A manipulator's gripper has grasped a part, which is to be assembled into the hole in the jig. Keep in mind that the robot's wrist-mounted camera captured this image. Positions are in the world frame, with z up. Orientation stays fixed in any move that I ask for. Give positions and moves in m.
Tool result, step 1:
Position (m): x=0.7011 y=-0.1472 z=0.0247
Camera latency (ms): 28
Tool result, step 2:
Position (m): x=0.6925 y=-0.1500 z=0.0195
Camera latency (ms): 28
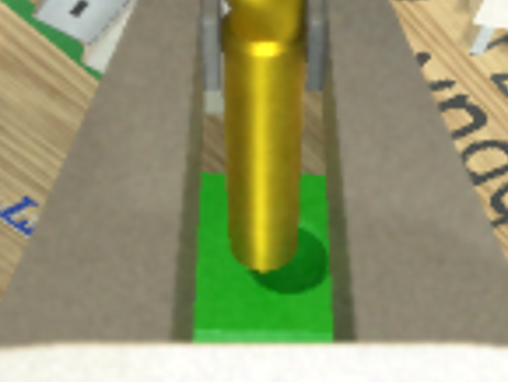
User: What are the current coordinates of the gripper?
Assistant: x=0.6925 y=-0.1500 z=0.0195
